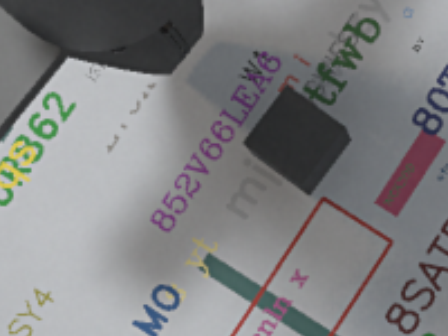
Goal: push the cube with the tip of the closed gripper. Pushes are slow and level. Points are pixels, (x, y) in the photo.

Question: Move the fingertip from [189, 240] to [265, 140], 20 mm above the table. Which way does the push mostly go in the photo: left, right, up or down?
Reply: up

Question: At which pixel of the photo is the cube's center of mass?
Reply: [298, 141]

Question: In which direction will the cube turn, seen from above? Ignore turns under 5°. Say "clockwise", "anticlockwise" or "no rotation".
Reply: clockwise
